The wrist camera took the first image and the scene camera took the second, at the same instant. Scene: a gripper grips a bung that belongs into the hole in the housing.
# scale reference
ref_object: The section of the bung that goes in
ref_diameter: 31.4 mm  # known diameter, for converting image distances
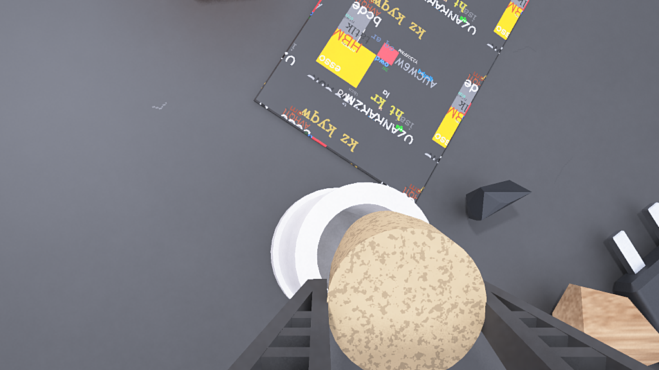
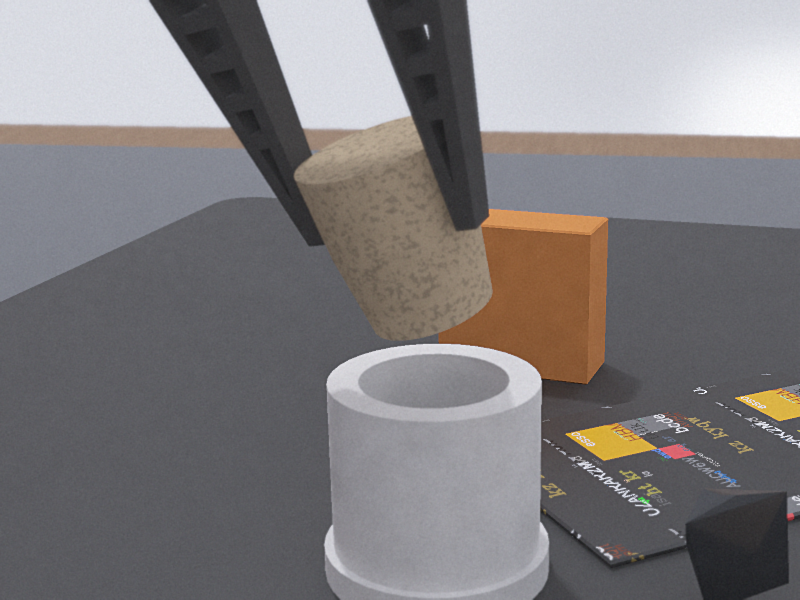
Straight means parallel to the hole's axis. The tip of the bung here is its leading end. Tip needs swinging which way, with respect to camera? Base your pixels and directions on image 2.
Toward the camera.
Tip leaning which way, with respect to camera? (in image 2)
Away from the camera.
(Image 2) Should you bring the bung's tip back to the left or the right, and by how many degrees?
The left, 18°
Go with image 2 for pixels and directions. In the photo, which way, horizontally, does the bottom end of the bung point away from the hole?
Right
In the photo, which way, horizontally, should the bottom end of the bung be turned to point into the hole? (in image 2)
Left
